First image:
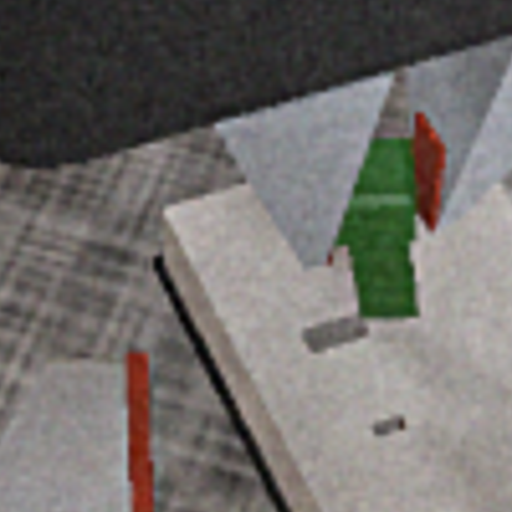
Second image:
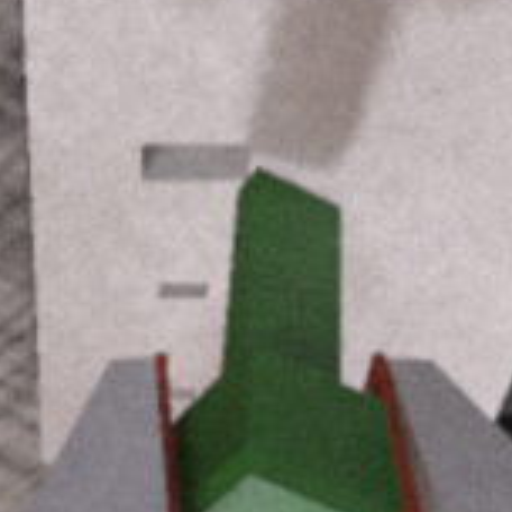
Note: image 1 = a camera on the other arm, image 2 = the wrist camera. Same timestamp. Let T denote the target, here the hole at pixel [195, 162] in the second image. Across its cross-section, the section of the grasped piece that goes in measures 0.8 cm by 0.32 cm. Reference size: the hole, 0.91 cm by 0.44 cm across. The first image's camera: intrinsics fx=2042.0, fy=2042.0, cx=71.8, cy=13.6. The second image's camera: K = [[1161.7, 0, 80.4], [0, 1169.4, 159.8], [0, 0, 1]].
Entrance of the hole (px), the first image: (335, 333)
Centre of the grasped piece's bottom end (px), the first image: (389, 310)
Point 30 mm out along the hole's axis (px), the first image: (347, 190)
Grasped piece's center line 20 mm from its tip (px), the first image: (375, 220)
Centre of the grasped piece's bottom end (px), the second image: (289, 196)
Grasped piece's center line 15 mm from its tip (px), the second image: (283, 337)
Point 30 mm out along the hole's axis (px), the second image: (228, 487)
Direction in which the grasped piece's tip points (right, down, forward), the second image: [0.16, -0.66, 0.73]
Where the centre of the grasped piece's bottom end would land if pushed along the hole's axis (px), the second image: (285, 172)
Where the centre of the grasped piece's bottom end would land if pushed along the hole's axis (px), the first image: (388, 323)
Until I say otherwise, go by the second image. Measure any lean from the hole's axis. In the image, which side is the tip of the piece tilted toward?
Right
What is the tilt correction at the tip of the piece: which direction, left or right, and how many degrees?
Left, 9°
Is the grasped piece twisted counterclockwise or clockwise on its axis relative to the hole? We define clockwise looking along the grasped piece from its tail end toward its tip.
Clockwise
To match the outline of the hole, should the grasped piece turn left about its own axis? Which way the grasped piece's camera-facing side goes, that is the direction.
Yes
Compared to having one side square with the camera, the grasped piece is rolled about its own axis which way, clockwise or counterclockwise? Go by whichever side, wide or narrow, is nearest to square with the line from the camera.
Clockwise
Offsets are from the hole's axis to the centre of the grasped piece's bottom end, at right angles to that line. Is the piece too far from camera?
Yes
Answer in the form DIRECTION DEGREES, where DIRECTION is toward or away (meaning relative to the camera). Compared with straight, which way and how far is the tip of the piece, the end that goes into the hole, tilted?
away 4
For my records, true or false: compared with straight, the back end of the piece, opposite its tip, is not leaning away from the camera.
True
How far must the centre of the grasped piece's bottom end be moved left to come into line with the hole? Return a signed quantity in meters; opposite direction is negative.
0.0072
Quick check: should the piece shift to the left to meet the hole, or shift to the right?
It should shift to the left.
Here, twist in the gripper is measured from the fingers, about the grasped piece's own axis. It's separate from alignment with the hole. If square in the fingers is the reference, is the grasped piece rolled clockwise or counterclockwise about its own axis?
Clockwise
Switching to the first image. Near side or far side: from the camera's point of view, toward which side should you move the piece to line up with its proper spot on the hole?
Near side
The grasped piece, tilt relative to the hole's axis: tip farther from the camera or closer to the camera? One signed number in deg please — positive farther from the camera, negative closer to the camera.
3
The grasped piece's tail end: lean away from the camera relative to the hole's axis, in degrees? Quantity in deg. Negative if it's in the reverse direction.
-3
